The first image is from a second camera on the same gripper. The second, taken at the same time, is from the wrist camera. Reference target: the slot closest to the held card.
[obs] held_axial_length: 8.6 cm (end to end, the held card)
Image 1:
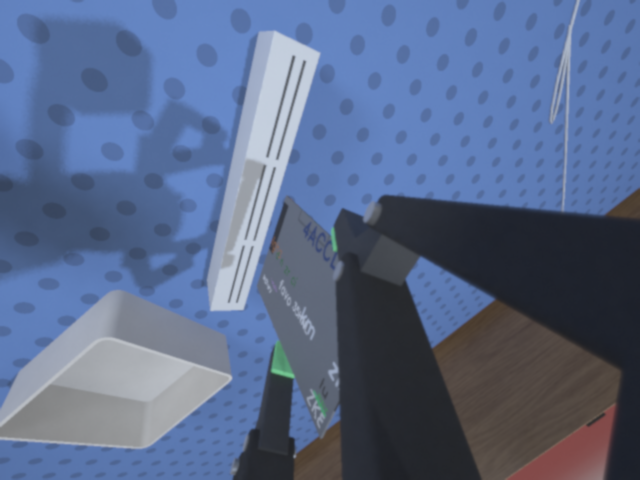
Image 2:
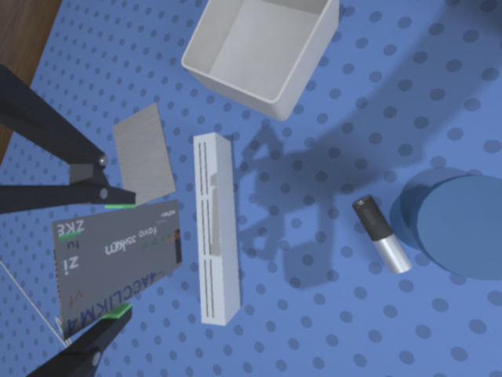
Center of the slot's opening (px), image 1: (254, 204)
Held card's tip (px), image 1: (271, 242)
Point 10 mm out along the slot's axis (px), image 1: (257, 212)
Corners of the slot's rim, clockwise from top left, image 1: (263, 165), (266, 166), (246, 239), (244, 239)
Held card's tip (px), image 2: (179, 232)
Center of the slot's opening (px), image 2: (208, 226)
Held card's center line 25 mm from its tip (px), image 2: (157, 241)
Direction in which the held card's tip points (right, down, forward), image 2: [0.33, -0.07, 0.94]
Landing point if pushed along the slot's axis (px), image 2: (208, 226)
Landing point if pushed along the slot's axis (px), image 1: (254, 204)
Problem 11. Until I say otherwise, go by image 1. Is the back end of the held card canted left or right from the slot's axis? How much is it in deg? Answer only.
4 degrees right
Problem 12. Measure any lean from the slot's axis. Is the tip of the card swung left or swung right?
It's swung left.
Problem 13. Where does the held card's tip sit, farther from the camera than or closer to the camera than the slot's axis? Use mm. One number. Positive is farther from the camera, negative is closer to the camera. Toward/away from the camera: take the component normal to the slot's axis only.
0
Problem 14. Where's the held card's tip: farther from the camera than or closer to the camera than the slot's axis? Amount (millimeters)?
0 mm
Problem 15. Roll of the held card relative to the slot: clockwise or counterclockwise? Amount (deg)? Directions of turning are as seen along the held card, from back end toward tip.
4 degrees clockwise
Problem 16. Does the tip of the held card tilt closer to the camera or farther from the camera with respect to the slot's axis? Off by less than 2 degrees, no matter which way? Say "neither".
Farther
